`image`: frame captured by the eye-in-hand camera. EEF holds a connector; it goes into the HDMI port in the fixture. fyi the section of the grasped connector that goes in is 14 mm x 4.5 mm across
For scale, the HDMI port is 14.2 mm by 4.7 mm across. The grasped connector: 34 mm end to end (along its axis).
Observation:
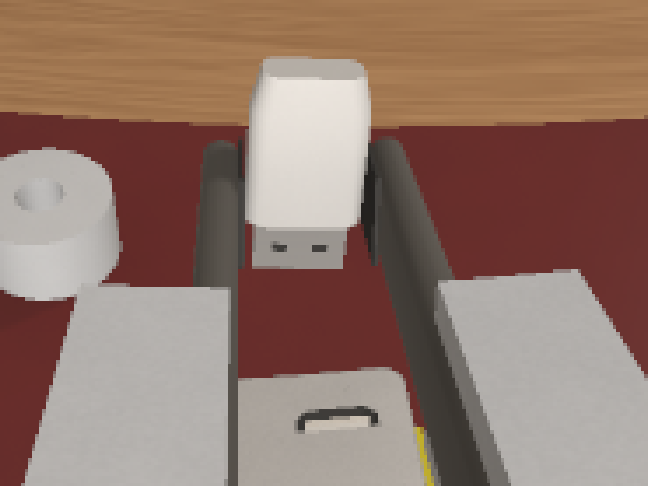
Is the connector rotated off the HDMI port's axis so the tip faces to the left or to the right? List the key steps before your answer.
Tip at (296, 261)
30 mm back along its center line: (311, 96)
If it were straight, that would be at (294, 116)
The difference has a component of 16.9 px to the right
At about 7.02 px/mm, that's 16.9 / 7.02 = 2.4 mm
Its back end leans asin(2.4 / 30) = 5° that way, so its tip points to the left
Answer: Left
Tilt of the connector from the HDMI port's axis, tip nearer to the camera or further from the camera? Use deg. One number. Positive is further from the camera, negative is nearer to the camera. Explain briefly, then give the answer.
If it were straight, the connector would be seen about 44° from end-on
It's seen about 55° from end-on
Its back end leans 55 - 44 = 11° further from the camera, so its tip points nearer to the camera
Answer: -11
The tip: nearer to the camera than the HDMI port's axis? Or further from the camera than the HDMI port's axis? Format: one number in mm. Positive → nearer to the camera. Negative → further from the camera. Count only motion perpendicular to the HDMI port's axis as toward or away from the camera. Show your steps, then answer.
Tip at (296, 261), HDMI port at (336, 418)
Gap along the axis ≈ 35.5 mm
Pushed straight in, it lands at (298, 391)
Its miss has a component of 26.9 px further from the camera
Scale that way ≈ 4.34 px/mm
Offset = 26.9 / 4.34 = 6.2 mm
Answer: -6.2
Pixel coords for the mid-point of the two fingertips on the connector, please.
(302, 179)
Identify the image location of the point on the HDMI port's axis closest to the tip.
(340, 289)
